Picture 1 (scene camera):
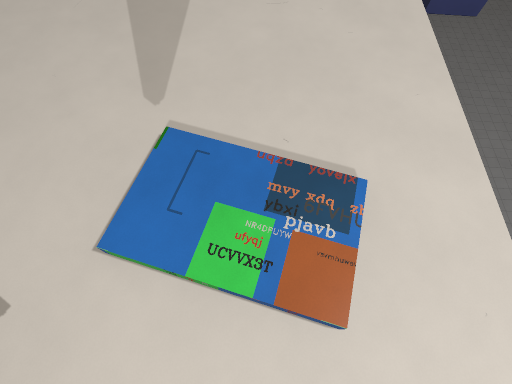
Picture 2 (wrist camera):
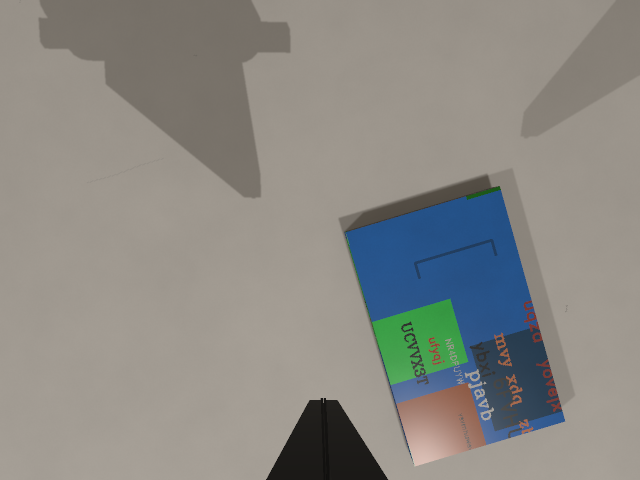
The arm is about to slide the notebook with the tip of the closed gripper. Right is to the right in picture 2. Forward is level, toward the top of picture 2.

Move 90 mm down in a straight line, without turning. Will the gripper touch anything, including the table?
No.
